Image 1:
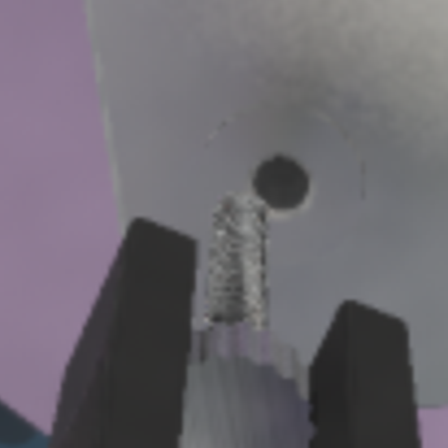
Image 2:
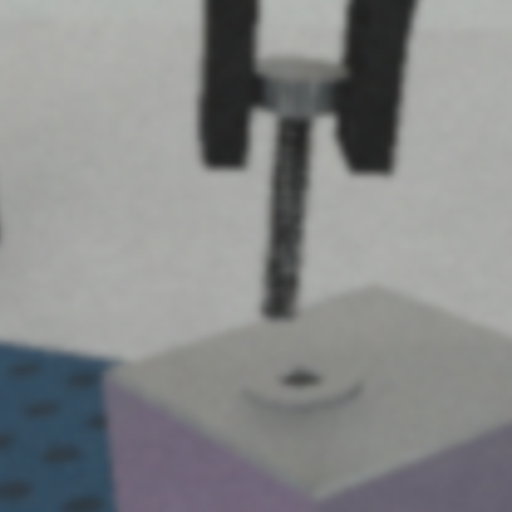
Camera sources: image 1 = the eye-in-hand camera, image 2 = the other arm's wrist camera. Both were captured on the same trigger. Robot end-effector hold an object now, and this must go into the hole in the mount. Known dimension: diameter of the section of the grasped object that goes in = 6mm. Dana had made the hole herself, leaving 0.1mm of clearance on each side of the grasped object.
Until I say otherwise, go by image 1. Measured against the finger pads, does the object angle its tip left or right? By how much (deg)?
0 degrees
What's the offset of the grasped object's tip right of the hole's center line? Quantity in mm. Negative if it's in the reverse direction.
-3
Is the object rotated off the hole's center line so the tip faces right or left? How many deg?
Left, 7 degrees
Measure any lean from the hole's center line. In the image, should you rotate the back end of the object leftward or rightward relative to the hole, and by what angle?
Leftward, 7°
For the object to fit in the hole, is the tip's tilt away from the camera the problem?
No
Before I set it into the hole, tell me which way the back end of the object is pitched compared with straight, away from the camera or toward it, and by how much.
Away from the camera by 3°
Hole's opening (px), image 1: (280, 186)
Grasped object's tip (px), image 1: (240, 214)
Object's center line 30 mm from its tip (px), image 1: (233, 374)
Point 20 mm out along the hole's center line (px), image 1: (258, 260)
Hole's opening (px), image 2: (301, 376)
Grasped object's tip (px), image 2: (278, 315)
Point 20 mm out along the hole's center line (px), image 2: (294, 254)
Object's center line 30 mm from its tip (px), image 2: (294, 125)
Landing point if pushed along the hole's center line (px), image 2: (282, 379)
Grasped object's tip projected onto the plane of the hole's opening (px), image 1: (253, 177)
